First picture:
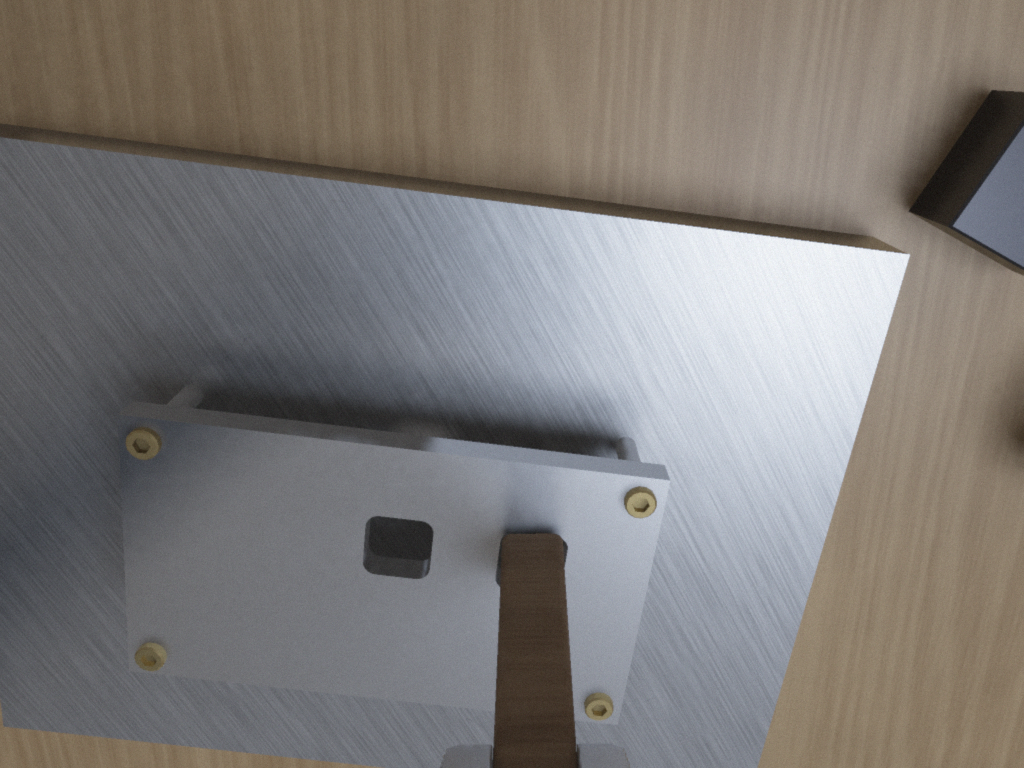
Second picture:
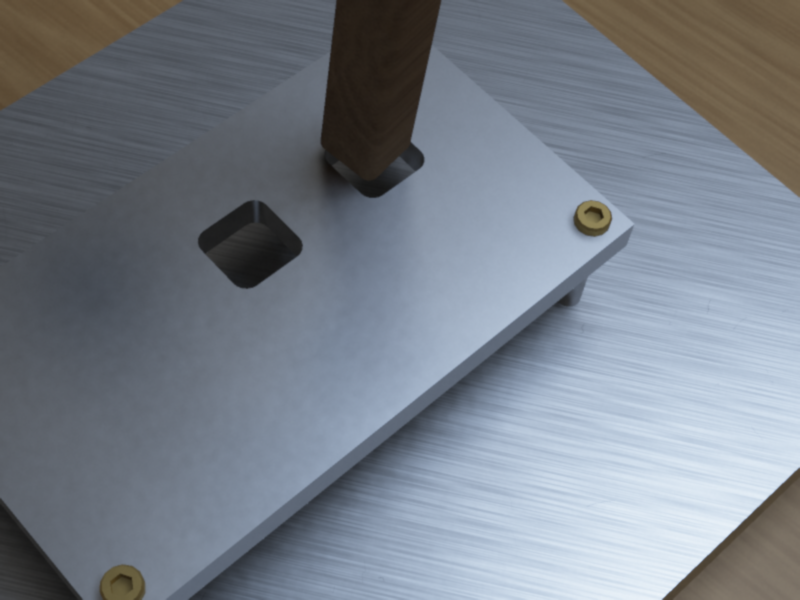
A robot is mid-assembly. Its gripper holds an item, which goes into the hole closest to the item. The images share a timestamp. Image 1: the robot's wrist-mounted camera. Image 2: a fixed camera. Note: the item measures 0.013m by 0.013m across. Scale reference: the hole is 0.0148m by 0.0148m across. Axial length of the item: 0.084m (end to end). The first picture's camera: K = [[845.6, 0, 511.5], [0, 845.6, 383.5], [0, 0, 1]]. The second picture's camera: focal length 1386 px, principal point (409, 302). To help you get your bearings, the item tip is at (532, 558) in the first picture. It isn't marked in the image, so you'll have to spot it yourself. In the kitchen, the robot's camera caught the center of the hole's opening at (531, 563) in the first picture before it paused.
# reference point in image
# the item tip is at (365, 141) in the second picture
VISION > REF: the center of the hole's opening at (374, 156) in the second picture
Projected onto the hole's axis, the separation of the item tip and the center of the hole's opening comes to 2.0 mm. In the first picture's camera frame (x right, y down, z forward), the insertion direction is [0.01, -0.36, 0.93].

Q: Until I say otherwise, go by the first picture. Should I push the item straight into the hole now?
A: Not yet. Tilt the item's rear end 5° closer to the camera, pivoting on its tip. Roll it 8° clockwise, as seen from its rear end. Shift the item 2.5 mm farther from the camera. Then push it straight in.
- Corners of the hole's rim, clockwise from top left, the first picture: (501, 530), (569, 538), (559, 595), (493, 588)
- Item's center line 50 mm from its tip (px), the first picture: (534, 747)
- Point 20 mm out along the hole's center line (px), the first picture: (532, 619)
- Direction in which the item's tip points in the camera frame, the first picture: [0.02, -0.43, 0.90]
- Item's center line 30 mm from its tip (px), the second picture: (382, 41)
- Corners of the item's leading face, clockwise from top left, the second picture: (315, 142), (361, 100), (415, 140), (369, 184)
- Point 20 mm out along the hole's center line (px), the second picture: (379, 88)
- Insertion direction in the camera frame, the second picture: [-0.06, 0.50, 0.87]
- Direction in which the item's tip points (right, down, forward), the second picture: [-0.12, 0.45, 0.89]
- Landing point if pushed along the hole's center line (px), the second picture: (365, 148)
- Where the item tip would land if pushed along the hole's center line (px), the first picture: (532, 553)
